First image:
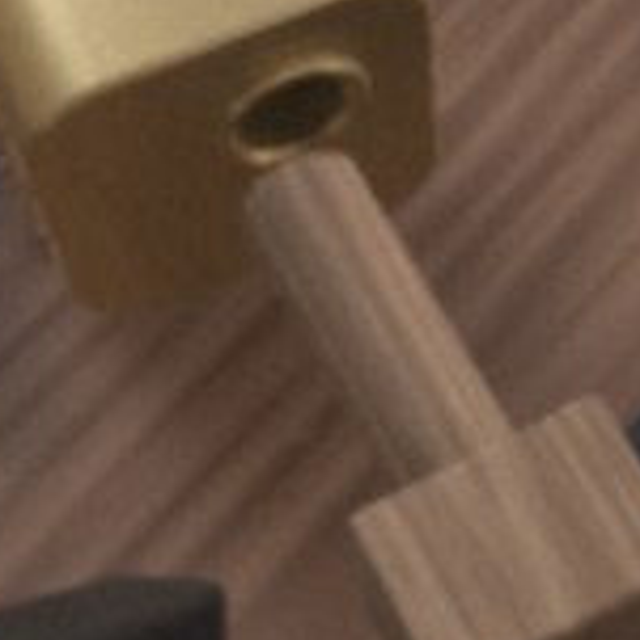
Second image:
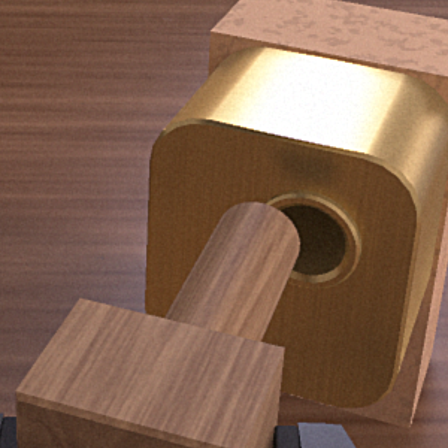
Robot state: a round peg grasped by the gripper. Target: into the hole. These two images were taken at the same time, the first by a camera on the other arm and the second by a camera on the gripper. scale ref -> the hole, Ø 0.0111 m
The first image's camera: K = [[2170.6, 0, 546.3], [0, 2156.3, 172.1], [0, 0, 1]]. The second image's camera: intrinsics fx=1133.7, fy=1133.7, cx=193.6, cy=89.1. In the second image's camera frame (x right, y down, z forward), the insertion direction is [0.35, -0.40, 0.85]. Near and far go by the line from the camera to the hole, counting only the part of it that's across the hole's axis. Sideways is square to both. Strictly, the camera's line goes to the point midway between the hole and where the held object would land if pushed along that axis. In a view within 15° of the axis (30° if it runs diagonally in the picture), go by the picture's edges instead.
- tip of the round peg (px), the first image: (294, 188)
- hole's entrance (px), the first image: (295, 119)
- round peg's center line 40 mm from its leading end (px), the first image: (519, 579)
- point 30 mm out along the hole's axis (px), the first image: (435, 391)
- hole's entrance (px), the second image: (304, 243)
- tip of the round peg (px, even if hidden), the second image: (259, 236)
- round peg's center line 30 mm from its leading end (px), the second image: (185, 386)
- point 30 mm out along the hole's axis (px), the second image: (234, 379)
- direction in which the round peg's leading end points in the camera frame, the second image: [0.31, -0.41, 0.86]
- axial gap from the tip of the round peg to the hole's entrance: 10 mm
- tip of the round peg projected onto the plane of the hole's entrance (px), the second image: (281, 198)
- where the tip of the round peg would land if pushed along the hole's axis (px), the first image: (249, 99)
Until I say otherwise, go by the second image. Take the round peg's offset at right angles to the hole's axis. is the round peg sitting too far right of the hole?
no
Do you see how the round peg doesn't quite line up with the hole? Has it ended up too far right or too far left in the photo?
It's ended up too far left.
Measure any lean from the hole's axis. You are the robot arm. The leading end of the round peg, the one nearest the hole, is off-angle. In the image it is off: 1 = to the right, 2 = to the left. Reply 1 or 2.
2
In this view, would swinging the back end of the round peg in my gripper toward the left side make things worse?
No
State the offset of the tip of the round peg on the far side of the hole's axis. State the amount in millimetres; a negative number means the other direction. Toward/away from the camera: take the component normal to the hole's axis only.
-5
